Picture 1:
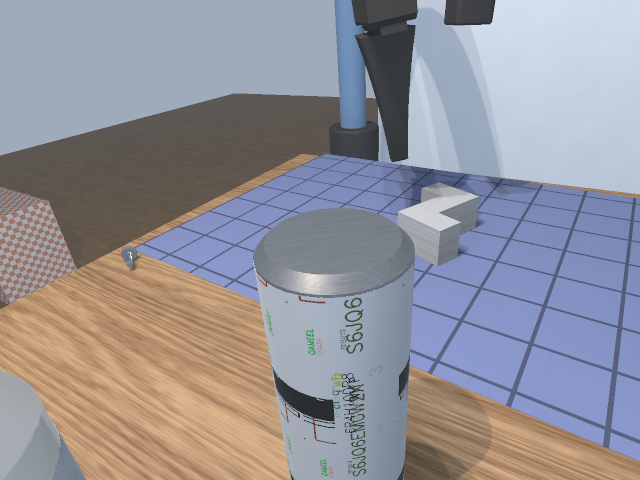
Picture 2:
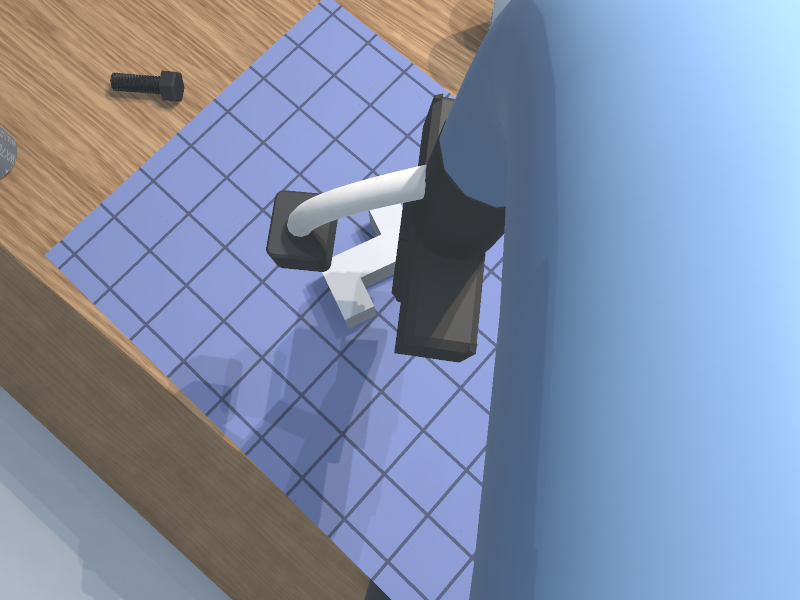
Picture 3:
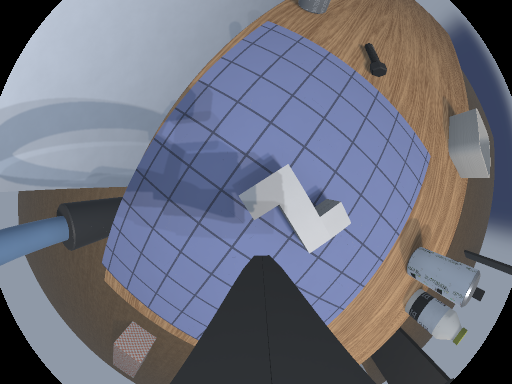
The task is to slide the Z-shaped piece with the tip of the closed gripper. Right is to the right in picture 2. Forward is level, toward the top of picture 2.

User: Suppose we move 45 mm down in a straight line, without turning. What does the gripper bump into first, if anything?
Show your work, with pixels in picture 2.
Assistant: Path of the gripper's tip: (406, 292) to (406, 306)
Height above the table: 68 mm to 23 mm
Nothing is in the way.
Answer: Nothing
